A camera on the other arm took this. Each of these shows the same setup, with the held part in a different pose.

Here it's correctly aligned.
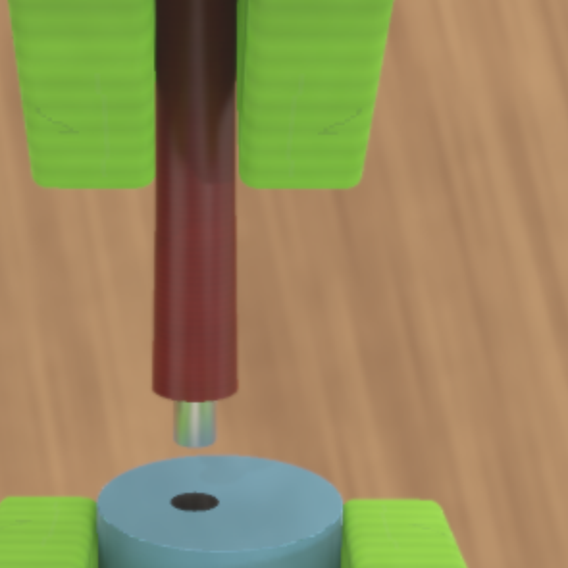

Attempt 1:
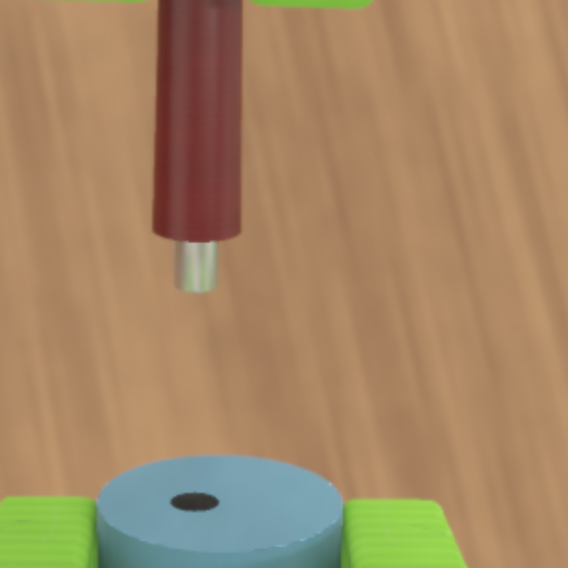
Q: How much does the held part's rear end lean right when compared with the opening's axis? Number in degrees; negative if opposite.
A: 0.6
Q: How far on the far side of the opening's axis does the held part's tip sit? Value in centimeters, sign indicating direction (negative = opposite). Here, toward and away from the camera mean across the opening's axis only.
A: 0.03
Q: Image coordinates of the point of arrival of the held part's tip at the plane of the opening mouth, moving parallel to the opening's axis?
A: (195, 500)
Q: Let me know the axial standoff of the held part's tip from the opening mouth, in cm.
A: 2.10

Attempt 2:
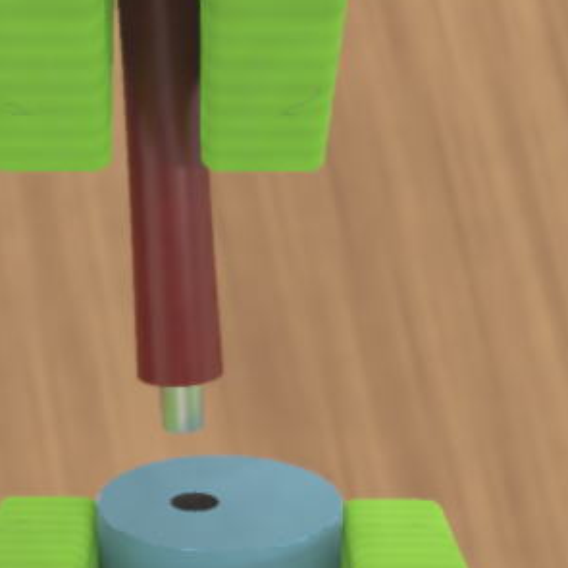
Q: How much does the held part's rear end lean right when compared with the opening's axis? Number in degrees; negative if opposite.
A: -3.1
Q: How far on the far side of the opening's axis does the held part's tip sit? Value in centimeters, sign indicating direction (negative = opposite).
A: -0.01
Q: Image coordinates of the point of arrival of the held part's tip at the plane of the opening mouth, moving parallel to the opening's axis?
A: (183, 502)
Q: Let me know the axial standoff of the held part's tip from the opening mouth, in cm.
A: 0.77

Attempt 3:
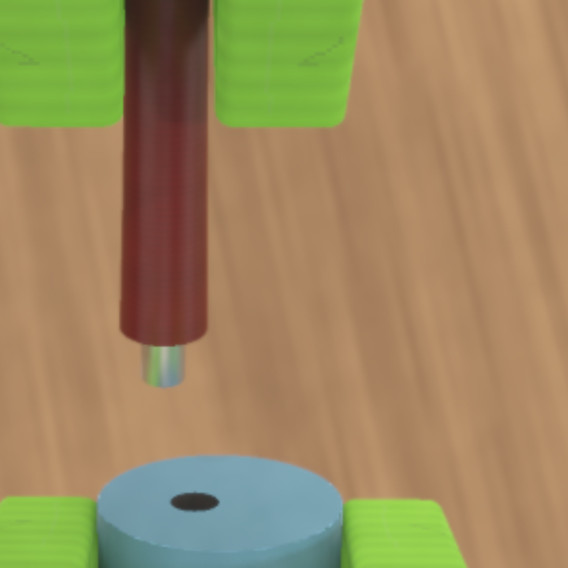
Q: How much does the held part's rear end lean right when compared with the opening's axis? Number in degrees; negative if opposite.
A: 0.9
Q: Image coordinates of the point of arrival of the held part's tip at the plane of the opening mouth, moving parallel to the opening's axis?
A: (163, 501)
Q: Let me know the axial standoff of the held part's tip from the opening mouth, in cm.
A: 1.24
